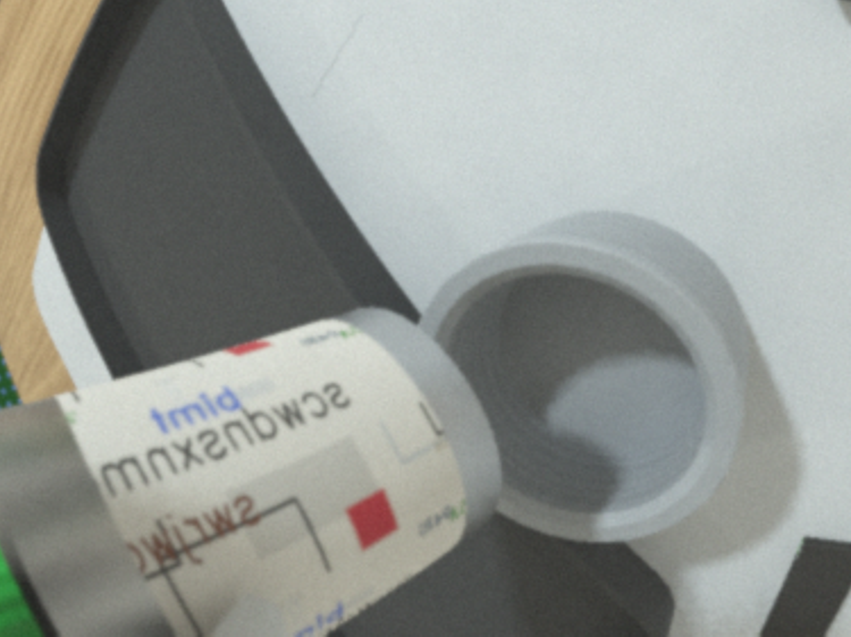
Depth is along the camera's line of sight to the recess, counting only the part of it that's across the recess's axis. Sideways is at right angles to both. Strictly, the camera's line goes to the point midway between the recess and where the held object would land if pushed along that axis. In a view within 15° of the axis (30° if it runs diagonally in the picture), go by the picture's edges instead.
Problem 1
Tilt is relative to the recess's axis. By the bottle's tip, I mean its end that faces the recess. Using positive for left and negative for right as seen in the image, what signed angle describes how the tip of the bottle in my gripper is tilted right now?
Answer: -10.5°
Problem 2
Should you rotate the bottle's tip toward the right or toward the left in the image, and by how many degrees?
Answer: Toward the left, 10.5°
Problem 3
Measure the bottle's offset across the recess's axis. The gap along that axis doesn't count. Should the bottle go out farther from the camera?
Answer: No
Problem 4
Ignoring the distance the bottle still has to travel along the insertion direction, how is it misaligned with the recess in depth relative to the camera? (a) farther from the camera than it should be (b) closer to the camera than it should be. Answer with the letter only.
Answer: a
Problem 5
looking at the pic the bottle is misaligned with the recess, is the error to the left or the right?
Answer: to the left
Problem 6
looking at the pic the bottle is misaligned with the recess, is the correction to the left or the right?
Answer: to the right
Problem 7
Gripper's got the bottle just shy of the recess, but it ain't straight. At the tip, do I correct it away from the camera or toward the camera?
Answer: Away
